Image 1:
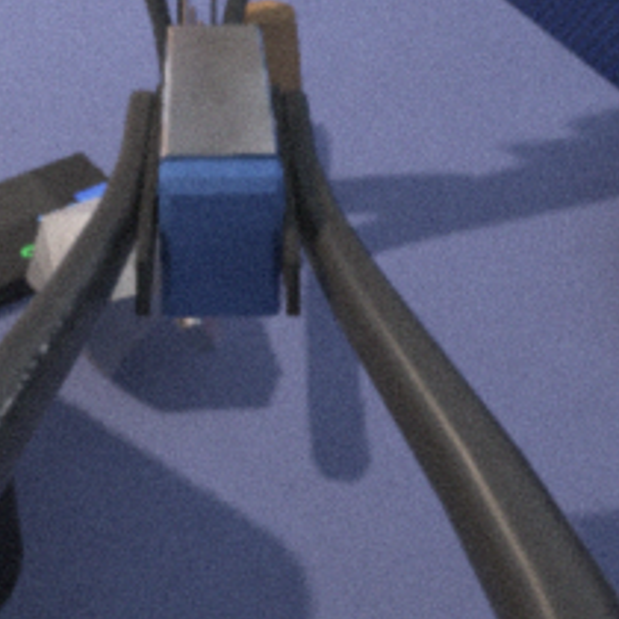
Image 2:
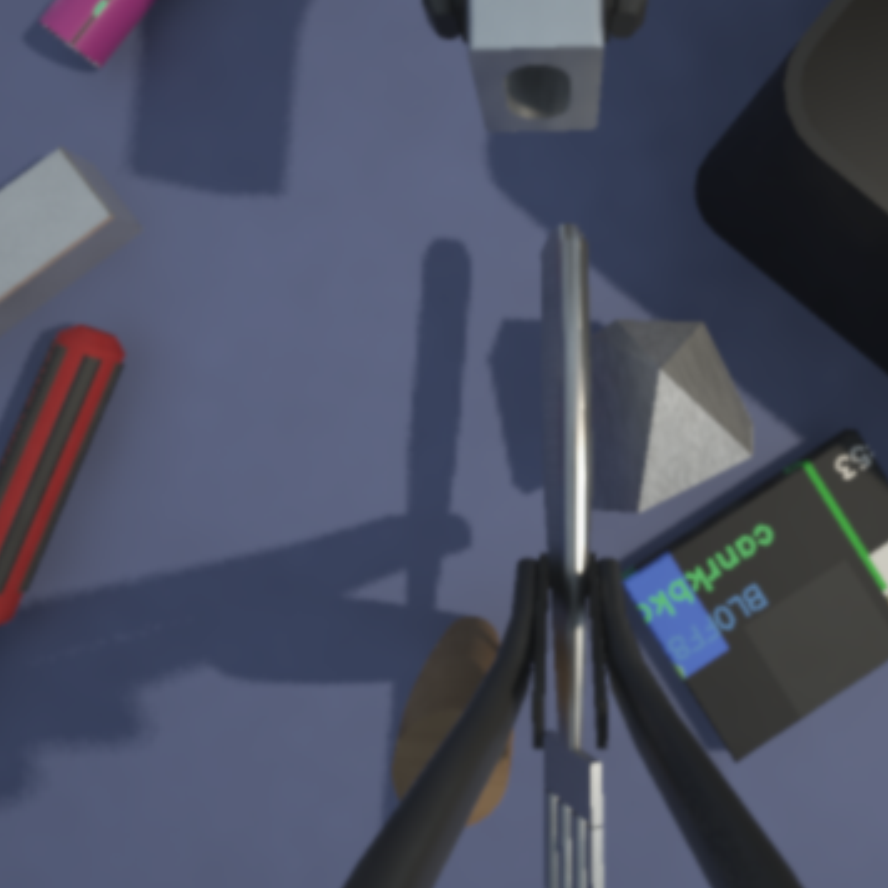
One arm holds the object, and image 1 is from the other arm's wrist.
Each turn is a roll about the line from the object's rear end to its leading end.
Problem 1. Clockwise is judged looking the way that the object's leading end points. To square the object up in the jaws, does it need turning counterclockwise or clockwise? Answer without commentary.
Counterclockwise

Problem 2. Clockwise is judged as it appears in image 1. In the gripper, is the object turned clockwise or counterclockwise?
Counterclockwise

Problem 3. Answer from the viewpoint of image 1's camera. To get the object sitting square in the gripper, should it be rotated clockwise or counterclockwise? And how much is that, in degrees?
Clockwise, 28.1 deg
